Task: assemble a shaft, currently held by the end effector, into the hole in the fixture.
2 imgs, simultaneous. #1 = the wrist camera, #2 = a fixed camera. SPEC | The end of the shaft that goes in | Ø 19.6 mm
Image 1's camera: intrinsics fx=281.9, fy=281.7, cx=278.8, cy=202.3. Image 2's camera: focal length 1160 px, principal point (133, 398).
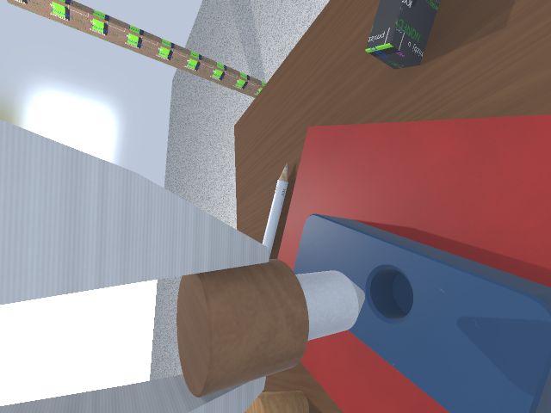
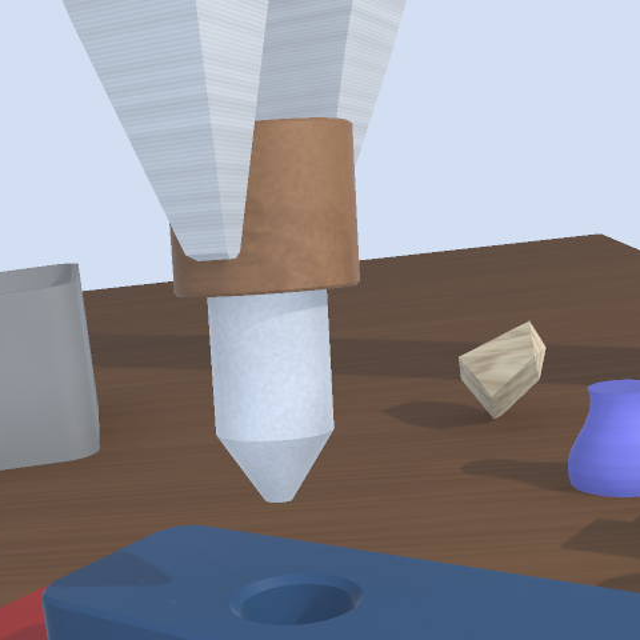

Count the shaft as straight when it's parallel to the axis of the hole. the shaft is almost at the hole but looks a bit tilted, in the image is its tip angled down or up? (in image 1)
its tip is angled up.

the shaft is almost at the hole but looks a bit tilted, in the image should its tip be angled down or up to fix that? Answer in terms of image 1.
its tip should be angled down.

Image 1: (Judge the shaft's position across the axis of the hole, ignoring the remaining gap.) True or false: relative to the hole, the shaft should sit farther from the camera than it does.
True

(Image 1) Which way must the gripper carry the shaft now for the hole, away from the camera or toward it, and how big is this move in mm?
Away from the camera, 1.1 mm.

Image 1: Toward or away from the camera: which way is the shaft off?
Toward the camera

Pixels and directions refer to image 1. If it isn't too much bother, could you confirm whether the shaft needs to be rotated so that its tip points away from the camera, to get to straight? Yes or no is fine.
Yes
